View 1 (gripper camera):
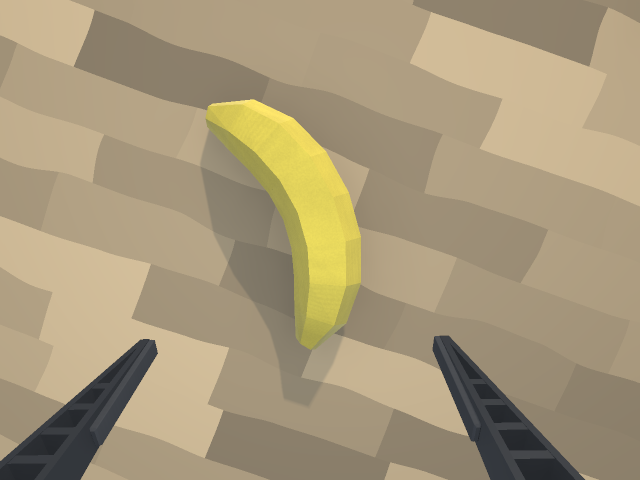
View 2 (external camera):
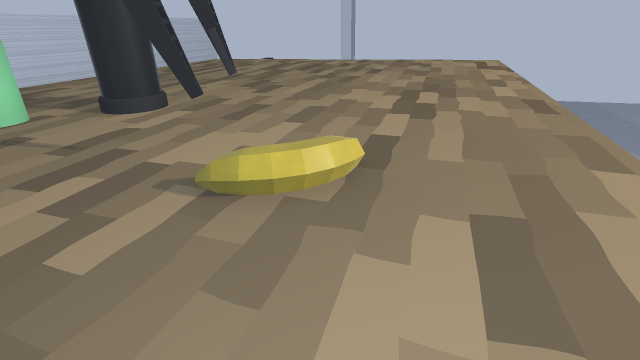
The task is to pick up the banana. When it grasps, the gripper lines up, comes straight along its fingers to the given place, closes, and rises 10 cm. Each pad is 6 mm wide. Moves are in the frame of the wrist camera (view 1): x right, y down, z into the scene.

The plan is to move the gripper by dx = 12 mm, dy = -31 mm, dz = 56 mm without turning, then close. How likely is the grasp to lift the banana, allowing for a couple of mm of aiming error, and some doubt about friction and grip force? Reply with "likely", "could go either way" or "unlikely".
could go either way
